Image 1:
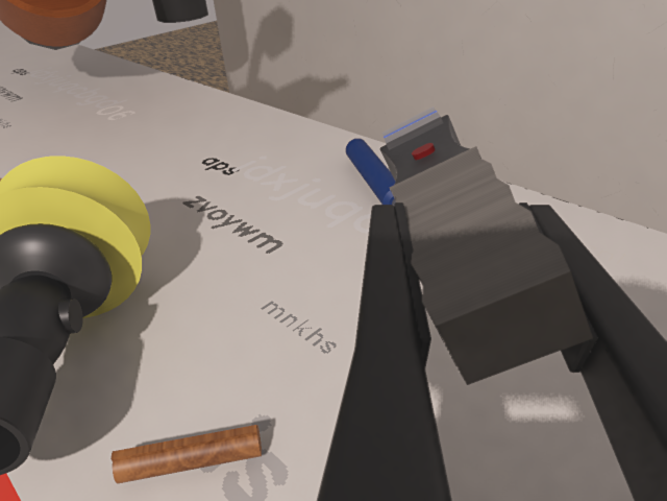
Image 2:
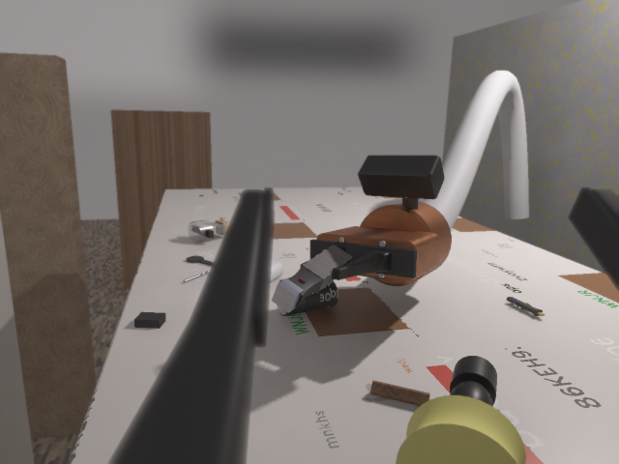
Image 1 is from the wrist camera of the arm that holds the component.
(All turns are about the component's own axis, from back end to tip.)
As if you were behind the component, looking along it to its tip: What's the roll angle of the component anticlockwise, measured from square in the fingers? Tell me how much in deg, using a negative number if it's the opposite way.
28
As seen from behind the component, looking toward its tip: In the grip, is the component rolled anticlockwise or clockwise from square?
anticlockwise
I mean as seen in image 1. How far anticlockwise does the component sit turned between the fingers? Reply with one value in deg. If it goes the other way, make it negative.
28
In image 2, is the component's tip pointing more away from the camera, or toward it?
toward
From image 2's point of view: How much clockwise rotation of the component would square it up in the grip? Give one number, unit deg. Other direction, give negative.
-28
